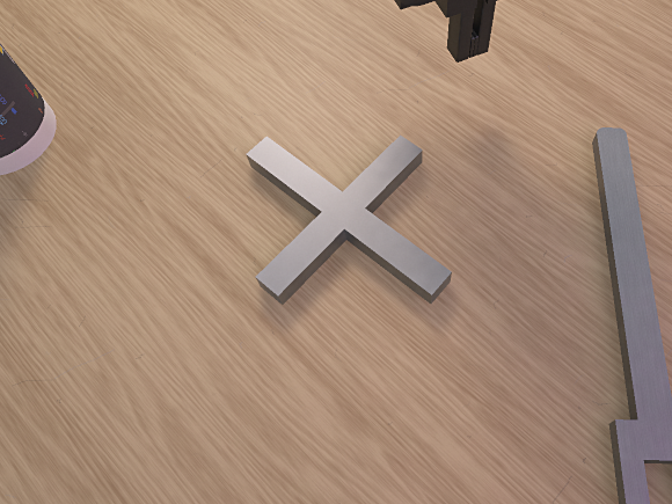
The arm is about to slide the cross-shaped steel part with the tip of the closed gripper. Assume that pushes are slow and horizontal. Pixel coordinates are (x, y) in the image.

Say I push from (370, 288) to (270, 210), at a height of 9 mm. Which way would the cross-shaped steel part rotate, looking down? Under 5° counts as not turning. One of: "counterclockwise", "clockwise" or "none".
clockwise
